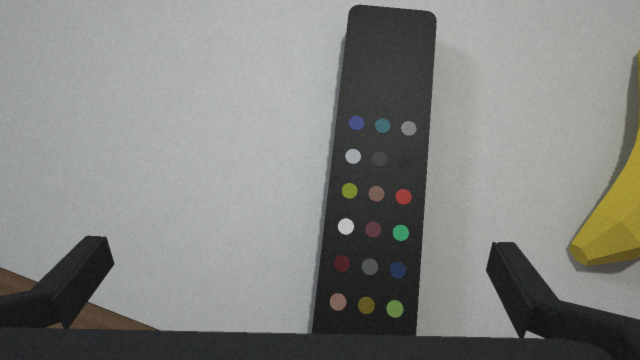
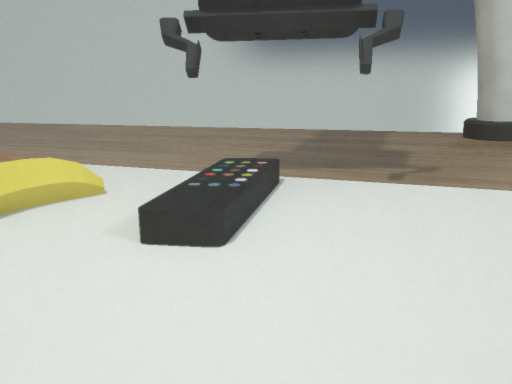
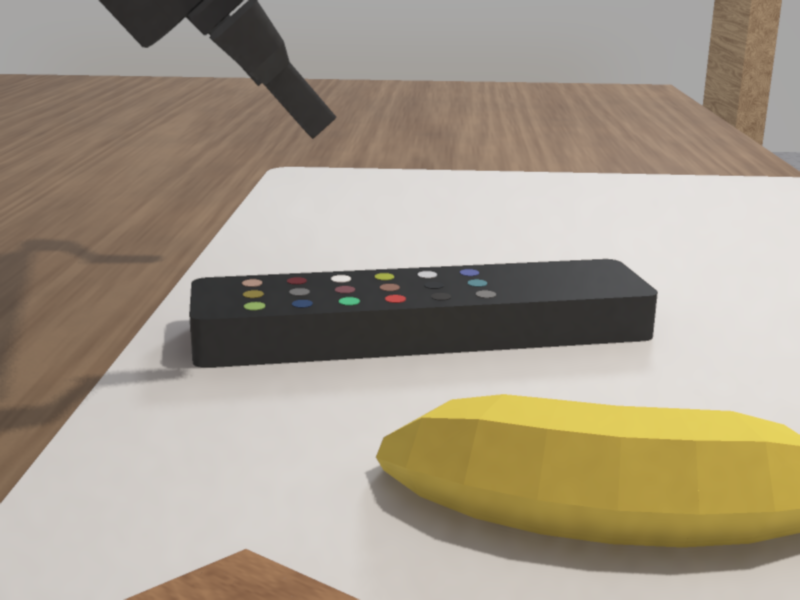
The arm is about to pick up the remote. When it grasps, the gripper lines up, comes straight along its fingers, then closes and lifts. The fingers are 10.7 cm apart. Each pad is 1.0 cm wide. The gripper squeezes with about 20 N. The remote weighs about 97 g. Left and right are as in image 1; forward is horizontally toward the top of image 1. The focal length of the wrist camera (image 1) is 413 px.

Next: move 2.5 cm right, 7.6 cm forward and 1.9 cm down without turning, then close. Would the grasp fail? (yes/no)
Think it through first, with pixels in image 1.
Open fingertips: (226, 42) and (520, 42)
Their height above the table: 6.2 cm
Way in: clear.
Between the pads: nothing. They close 5.4 cm short of it.
Answer: yes

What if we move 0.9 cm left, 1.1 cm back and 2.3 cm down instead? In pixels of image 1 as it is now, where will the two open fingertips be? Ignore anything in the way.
(117, 285) and (437, 290)

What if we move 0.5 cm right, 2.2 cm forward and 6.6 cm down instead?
(201, 206) and (439, 209)

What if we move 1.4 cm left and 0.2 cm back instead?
(60, 256) and (437, 262)

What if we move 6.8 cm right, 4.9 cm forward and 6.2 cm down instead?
(340, 146) and (580, 148)
